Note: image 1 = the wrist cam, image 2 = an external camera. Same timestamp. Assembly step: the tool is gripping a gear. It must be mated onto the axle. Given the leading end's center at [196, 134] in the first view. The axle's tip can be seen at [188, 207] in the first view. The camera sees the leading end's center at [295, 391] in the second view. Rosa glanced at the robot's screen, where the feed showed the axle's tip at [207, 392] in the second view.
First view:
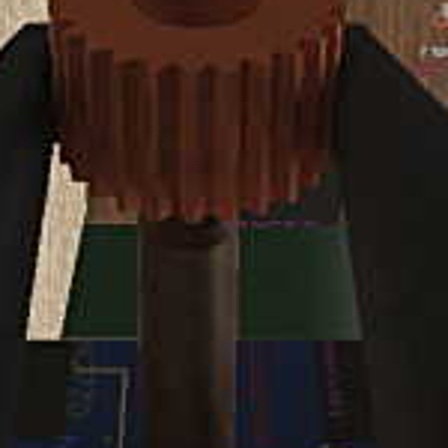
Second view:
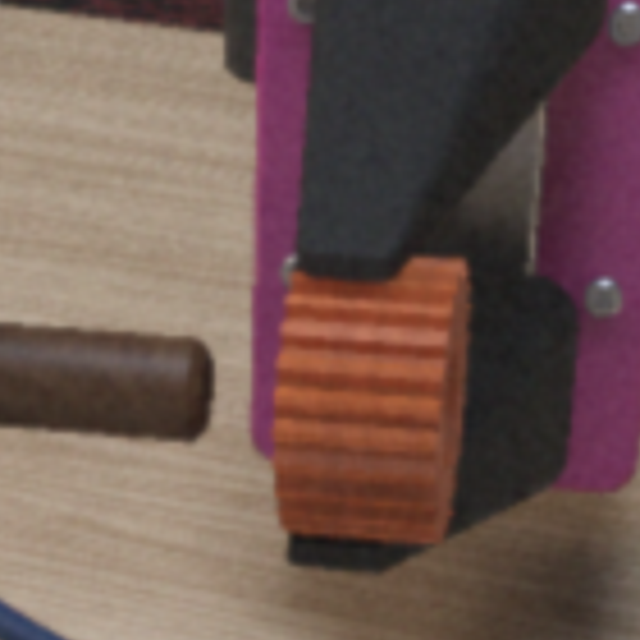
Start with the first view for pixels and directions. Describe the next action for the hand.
It's lined up and straight, so slide it straight on.
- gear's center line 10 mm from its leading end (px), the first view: [196, 43]
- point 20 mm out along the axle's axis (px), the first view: [187, 30]
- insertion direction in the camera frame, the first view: [0.00, 0.90, 0.44]
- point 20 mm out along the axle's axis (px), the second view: [411, 409]
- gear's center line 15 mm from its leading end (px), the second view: [449, 404]
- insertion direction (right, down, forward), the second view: [-0.99, -0.11, 0.12]
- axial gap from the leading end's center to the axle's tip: 8.7 mm
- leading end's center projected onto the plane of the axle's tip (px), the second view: [207, 384]
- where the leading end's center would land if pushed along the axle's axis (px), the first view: [195, 207]
